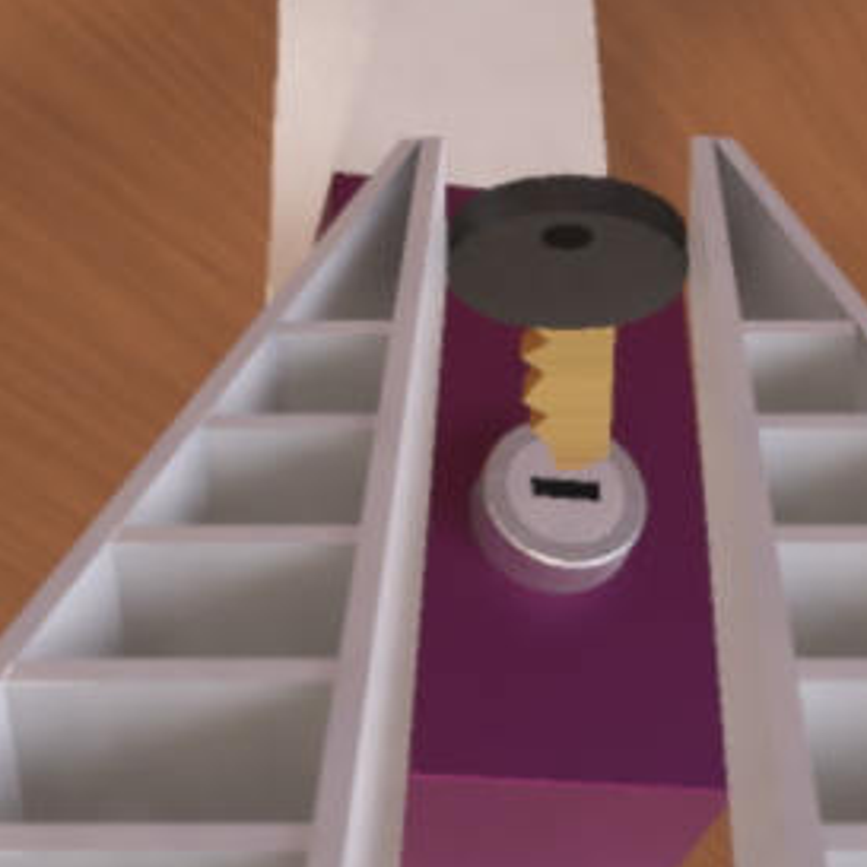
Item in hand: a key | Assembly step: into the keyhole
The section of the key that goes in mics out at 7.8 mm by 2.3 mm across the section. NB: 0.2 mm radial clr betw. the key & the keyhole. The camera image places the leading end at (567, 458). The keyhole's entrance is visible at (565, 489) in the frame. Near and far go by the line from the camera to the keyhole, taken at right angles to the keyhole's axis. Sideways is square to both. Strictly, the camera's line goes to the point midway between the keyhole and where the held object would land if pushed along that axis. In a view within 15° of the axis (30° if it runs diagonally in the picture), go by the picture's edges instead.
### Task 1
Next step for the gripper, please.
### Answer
Swing the key's back end 10° right and 12° farther from the camera, pivoting on its leading end. Roll it 2° counterclockwise, as seen from its back end. Move the key 1.3 mm right and 20.8 mm farther from the camera. Then slide it straight in.
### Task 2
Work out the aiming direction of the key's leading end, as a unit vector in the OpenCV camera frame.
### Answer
[0.00, 0.52, 0.86]
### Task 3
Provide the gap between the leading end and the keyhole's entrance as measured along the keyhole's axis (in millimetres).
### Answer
36.4 mm
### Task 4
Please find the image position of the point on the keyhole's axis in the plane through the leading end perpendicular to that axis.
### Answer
(655, 309)
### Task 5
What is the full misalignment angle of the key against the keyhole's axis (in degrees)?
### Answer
16°
